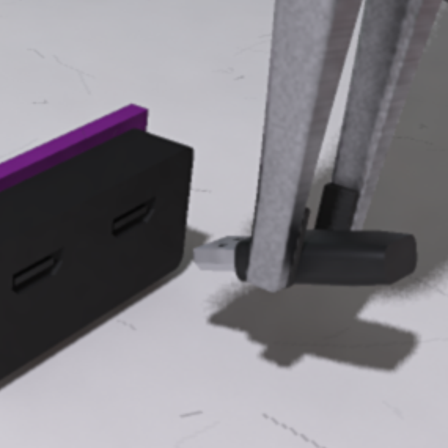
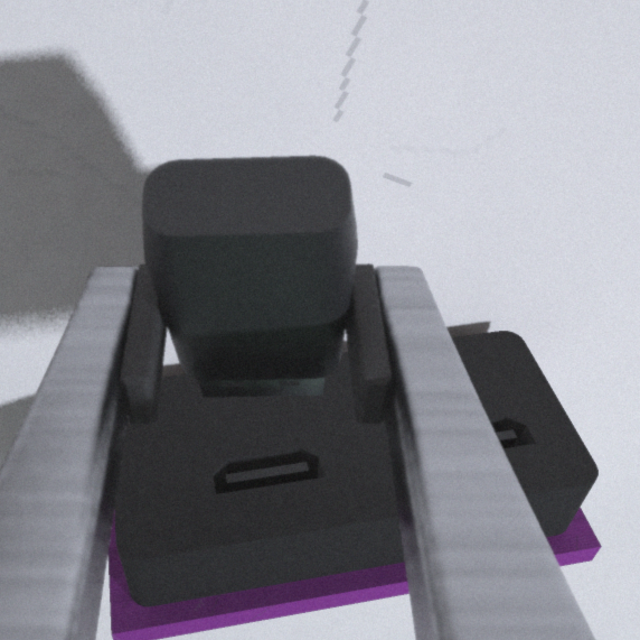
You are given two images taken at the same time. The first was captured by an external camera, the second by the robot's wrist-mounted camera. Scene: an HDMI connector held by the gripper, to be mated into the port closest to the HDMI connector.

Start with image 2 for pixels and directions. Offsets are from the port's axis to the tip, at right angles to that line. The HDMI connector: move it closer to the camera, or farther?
Closer
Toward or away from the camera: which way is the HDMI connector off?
Away from the camera
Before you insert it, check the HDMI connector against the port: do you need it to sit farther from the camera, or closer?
Closer
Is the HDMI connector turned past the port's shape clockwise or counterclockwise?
clockwise
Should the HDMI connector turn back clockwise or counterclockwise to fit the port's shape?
counterclockwise
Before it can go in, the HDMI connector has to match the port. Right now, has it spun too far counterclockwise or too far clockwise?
clockwise
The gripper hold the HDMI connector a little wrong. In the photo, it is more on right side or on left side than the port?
Left side
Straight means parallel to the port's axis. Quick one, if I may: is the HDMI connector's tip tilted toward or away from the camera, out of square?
Away
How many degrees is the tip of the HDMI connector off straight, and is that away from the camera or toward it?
17.8°, away from the camera
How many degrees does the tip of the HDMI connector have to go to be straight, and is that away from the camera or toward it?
17.8°, toward the camera
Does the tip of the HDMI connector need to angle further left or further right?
Further left
